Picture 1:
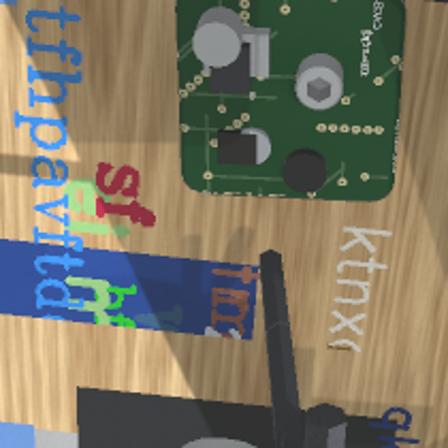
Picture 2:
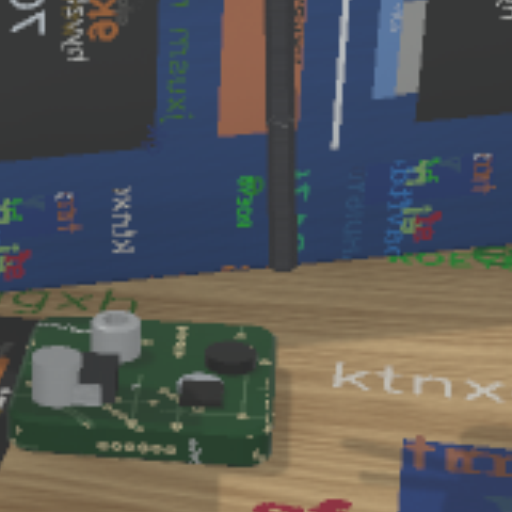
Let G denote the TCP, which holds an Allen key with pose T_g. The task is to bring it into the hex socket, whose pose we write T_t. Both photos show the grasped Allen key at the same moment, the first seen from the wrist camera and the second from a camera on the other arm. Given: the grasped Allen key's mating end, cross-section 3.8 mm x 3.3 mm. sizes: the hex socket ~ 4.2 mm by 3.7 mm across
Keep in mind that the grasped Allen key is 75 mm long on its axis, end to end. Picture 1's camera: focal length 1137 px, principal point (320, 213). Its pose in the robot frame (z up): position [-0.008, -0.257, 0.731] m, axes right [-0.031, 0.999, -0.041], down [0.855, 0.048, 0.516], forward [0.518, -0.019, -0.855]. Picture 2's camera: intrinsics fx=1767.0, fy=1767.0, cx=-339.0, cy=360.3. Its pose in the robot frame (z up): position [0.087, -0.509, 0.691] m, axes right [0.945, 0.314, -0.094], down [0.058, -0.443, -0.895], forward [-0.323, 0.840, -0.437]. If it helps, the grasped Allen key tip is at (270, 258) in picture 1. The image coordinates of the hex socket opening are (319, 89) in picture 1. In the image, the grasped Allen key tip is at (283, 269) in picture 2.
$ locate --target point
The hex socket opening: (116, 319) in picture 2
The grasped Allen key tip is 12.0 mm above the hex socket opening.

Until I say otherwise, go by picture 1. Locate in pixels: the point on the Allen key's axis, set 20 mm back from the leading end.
(277, 329)

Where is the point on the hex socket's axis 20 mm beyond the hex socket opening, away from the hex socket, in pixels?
(312, 151)

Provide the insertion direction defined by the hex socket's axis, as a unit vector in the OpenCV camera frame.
[0.04, -0.52, 0.86]

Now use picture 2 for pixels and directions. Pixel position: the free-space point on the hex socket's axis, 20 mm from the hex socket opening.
(118, 195)

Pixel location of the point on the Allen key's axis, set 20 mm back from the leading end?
(281, 129)

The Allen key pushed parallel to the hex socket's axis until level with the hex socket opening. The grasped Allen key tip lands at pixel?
(278, 346)

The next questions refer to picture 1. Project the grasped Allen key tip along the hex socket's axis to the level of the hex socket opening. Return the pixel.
(275, 218)

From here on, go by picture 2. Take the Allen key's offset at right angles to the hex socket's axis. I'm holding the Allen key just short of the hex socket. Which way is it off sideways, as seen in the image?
Right.

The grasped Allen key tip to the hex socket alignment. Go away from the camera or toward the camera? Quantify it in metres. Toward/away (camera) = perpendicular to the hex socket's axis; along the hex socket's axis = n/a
0.007 m away

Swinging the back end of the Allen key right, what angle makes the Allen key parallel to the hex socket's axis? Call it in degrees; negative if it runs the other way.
+4

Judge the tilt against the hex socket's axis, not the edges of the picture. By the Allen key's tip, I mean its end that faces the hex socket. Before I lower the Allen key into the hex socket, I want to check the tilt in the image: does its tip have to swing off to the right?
No

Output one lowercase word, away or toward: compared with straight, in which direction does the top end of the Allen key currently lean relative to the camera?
away

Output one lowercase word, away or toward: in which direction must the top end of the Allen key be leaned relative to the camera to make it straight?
toward

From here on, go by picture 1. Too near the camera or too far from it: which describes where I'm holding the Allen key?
Too far from it.
